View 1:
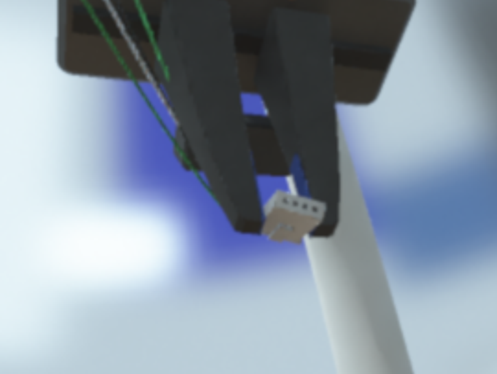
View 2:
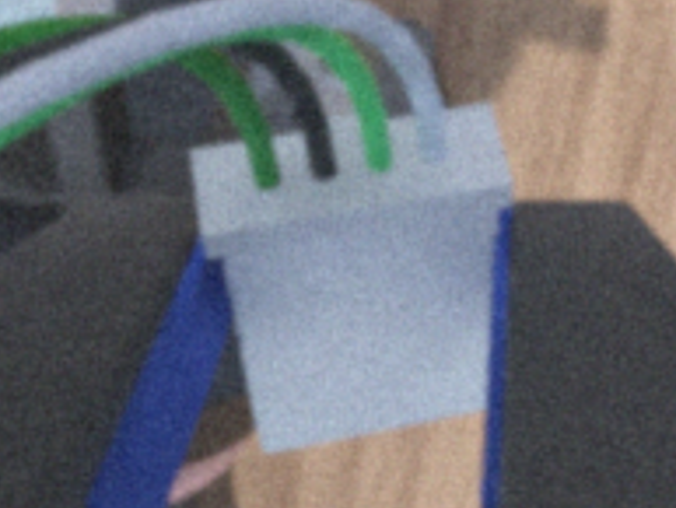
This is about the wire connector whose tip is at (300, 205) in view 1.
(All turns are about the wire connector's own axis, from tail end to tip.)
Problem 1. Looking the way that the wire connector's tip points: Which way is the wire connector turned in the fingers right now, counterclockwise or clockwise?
Counterclockwise
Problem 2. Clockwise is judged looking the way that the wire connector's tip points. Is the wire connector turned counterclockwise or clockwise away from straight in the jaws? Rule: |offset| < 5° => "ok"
Counterclockwise
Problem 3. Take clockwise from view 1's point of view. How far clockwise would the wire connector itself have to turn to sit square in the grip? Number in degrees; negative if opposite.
-13
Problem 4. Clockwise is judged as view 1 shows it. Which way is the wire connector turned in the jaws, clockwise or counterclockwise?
Clockwise
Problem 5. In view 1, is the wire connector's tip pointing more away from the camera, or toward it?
Toward
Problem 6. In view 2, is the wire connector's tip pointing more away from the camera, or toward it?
Away
